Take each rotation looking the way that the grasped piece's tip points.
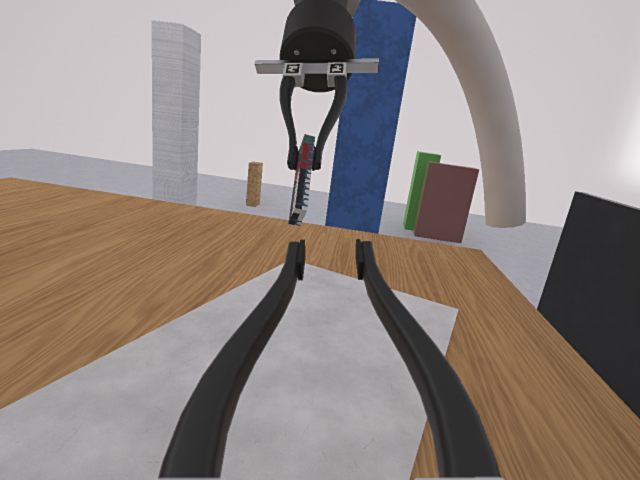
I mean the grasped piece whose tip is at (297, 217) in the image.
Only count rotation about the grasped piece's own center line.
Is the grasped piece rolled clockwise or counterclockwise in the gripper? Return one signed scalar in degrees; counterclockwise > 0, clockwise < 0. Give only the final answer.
21
